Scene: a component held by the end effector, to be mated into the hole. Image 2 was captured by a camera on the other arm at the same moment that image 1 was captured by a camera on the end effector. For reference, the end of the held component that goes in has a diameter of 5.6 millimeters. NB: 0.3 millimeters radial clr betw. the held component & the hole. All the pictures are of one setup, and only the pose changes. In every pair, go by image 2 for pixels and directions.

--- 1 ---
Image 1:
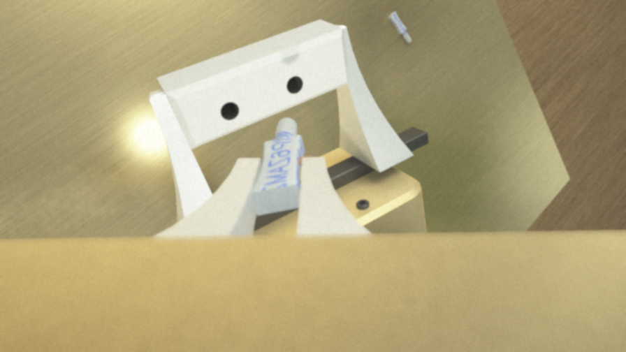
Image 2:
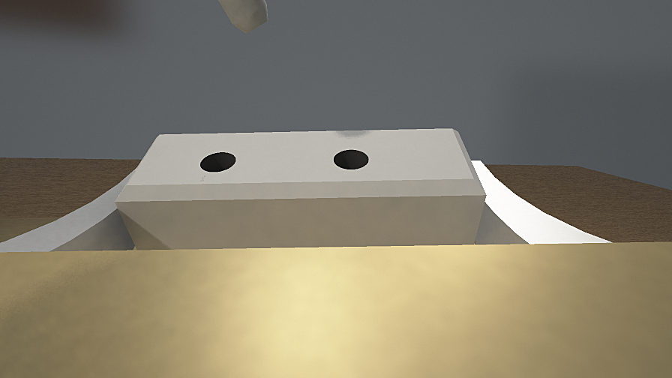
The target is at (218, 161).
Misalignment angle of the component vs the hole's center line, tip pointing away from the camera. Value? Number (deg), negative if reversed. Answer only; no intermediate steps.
-18
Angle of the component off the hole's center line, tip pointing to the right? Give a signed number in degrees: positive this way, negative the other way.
22
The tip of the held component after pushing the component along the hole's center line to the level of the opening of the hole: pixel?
(275, 158)
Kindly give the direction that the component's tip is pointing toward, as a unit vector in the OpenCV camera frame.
[0.46, 0.79, 0.41]

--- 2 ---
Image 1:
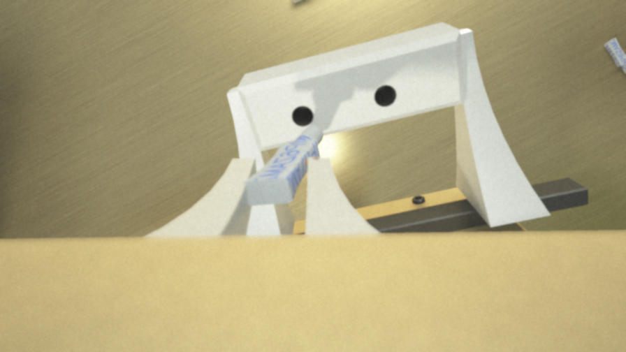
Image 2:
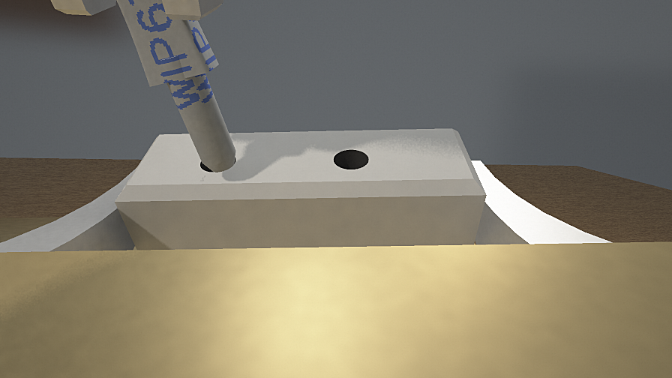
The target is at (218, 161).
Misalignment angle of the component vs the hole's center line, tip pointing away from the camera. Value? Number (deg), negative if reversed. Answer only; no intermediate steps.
-12
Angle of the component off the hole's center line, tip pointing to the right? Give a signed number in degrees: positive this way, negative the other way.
9
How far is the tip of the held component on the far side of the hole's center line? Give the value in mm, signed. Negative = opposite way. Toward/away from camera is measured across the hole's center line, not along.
-5.3
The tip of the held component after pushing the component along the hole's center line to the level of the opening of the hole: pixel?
(226, 178)
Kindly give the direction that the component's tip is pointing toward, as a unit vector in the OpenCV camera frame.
[0.24, 0.85, 0.48]

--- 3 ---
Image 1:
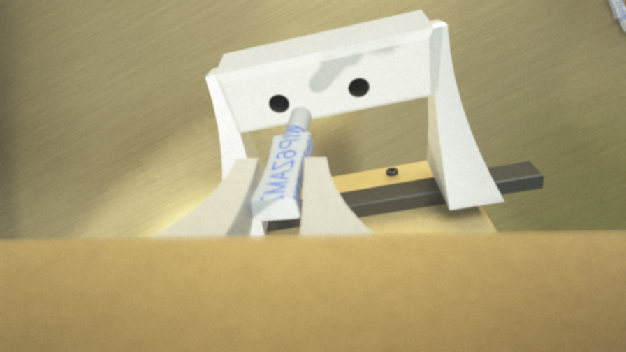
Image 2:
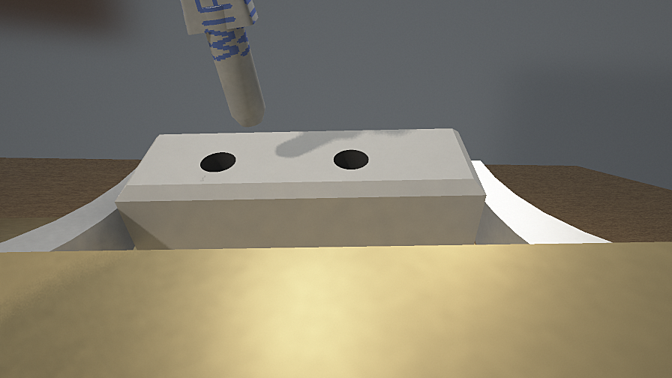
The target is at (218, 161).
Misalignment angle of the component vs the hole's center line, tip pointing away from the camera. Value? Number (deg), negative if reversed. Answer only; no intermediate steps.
-5
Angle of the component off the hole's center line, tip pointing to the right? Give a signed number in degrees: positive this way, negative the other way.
6
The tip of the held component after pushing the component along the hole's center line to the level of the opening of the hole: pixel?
(258, 160)
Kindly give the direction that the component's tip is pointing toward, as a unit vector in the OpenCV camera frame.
[0.14, 0.80, 0.58]
